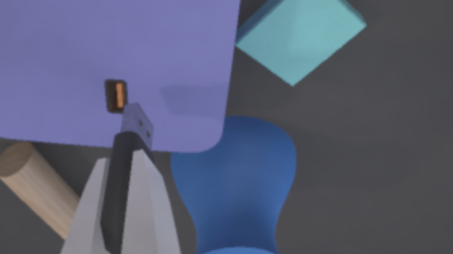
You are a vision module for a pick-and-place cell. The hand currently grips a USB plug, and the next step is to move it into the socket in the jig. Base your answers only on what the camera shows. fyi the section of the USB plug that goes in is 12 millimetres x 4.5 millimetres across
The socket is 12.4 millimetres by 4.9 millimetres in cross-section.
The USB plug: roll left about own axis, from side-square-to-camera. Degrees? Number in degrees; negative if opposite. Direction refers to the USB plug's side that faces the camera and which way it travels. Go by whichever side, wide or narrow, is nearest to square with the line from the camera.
30
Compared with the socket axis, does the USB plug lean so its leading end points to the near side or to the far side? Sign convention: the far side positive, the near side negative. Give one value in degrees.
-4
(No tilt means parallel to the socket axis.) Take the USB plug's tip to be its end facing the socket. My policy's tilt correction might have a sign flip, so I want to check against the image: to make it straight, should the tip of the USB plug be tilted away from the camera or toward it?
The tip should be tilted away from the camera.
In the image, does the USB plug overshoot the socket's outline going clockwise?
No.
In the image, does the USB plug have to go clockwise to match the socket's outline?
Yes.
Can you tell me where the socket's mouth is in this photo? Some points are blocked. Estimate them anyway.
(116, 97)
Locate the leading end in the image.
(139, 116)
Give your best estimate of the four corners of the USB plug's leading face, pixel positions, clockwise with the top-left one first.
(124, 104), (137, 101), (154, 126), (141, 129)
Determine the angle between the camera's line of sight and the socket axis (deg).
44°
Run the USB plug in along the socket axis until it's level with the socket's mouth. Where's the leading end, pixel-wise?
(142, 99)
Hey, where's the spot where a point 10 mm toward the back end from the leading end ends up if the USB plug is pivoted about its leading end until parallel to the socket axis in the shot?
(135, 140)
